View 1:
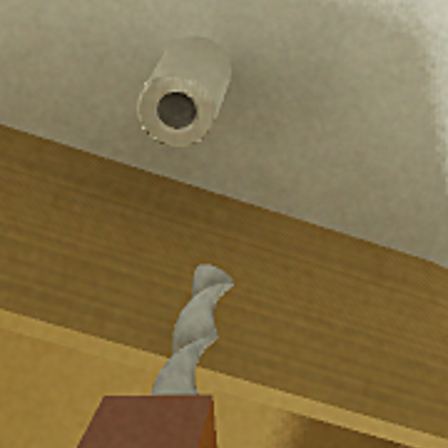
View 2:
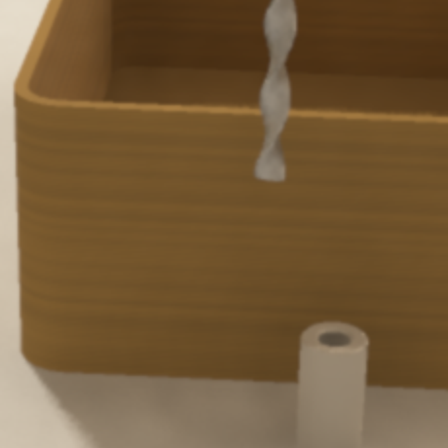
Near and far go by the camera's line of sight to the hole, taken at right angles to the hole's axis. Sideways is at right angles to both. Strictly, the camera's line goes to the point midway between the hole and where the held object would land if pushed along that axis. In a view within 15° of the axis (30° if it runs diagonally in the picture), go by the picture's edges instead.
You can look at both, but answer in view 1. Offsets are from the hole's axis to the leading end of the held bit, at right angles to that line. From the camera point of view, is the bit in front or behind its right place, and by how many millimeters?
Behind, 10.2 mm
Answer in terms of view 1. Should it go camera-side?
Yes.
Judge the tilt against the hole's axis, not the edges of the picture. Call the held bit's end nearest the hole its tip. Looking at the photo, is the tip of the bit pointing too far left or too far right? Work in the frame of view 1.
It's pointing too far right.
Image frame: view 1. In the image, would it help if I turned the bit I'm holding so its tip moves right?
No
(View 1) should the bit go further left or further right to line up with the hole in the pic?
further left
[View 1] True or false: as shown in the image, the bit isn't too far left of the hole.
True
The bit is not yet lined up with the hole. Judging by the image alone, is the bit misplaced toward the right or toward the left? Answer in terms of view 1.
Toward the right
